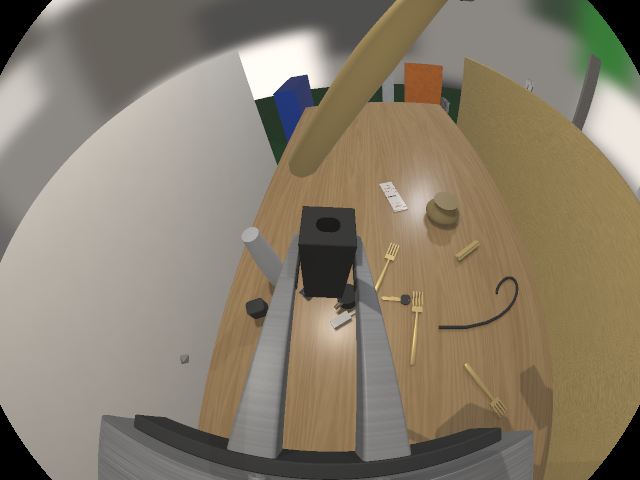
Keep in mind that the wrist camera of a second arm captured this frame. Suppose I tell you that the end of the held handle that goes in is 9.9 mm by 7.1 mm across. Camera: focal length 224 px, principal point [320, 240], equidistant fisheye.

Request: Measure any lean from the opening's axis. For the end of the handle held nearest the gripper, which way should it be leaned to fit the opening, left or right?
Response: left

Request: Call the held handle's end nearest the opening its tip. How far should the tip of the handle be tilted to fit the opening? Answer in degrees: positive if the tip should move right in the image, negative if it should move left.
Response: +25°

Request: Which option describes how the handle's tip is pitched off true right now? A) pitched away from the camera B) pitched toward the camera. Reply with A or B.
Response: A

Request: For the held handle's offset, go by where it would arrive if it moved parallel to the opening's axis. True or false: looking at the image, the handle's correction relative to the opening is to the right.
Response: True

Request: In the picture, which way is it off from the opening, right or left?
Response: left

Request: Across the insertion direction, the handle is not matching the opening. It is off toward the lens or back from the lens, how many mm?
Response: Toward the lens, 1.6 mm.
